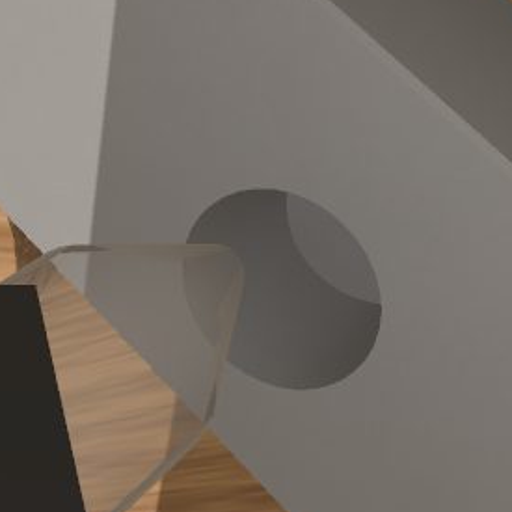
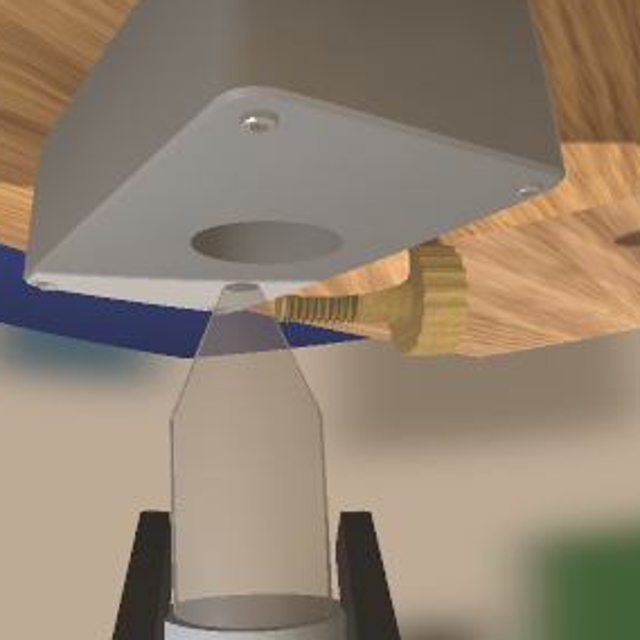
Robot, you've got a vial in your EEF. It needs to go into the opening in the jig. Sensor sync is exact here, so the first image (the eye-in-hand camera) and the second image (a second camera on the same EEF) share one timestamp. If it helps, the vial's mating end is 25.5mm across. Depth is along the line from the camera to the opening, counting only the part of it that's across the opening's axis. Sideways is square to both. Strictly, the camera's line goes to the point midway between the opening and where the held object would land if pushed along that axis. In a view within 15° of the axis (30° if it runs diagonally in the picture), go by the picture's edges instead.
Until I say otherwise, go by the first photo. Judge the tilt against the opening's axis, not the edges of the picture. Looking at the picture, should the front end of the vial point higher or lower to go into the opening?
lower
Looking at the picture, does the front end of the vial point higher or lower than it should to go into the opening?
higher
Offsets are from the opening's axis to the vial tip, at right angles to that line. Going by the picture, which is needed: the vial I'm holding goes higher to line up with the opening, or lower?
lower
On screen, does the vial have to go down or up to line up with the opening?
Down
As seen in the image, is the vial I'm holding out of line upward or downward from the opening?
upward
